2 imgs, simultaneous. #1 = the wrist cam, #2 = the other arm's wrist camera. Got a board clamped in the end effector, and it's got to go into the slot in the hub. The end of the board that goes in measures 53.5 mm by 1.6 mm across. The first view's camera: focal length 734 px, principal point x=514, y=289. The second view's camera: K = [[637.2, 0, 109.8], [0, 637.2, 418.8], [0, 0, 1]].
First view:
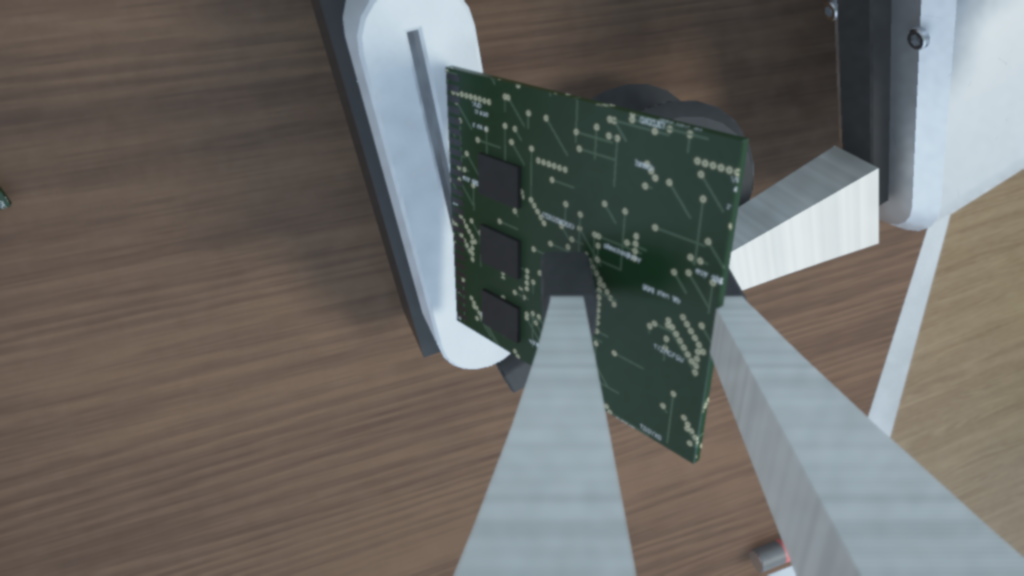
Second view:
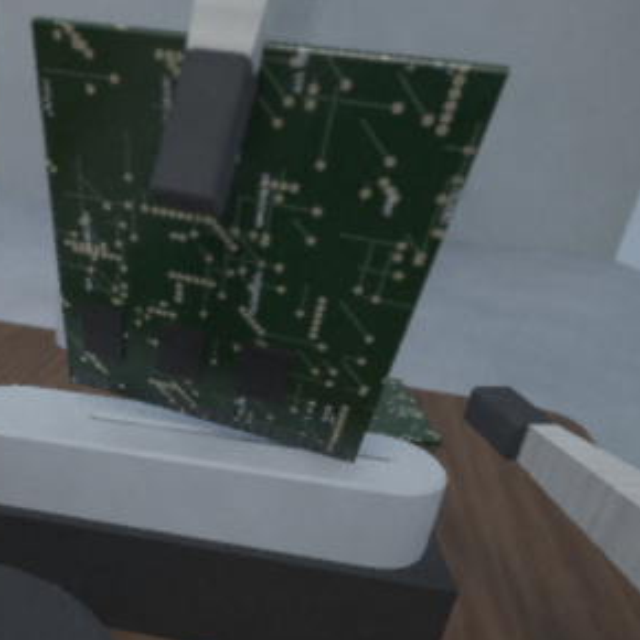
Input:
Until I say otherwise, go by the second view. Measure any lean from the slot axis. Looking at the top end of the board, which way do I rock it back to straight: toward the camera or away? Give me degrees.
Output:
Away from the camera, 22°
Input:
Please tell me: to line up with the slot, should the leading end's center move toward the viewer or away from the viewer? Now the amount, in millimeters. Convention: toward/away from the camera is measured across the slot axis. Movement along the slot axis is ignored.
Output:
Toward, 0.1 mm
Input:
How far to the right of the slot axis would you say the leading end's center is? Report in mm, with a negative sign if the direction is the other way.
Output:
-6.4
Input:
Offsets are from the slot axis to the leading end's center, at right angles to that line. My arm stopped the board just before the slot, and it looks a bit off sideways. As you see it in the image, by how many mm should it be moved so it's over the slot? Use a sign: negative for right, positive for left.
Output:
-6.4 mm
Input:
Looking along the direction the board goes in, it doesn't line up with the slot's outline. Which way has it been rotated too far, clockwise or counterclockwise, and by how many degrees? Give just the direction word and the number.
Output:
clockwise 11
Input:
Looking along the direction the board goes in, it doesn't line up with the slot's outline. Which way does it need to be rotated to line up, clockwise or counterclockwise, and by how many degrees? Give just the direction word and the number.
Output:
counterclockwise 11
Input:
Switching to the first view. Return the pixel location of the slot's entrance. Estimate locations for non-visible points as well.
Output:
x=444, y=169
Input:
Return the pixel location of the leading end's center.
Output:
x=454, y=203
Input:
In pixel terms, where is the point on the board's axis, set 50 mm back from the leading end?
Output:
x=653, y=291
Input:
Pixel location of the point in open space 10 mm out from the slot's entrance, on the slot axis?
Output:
x=458, y=189
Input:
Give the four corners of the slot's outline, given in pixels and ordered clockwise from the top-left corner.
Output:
x=407, y=33, x=419, y=30, x=473, y=277, x=464, y=280
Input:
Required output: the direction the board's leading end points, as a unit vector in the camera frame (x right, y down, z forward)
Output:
[-0.67, -0.35, 0.65]
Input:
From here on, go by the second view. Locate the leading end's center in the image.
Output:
x=203, y=417
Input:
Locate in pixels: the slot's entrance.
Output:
x=236, y=436
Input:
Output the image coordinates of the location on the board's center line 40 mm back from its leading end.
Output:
x=225, y=218
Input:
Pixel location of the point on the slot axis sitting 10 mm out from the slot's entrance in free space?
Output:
x=244, y=385
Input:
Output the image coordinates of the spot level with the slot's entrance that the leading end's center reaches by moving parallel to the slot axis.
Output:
x=201, y=431
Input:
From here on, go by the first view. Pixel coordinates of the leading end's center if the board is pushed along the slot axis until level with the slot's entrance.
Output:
x=450, y=197
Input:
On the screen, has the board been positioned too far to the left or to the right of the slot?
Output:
It has been positioned too far to the right.
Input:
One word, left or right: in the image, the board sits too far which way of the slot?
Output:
right
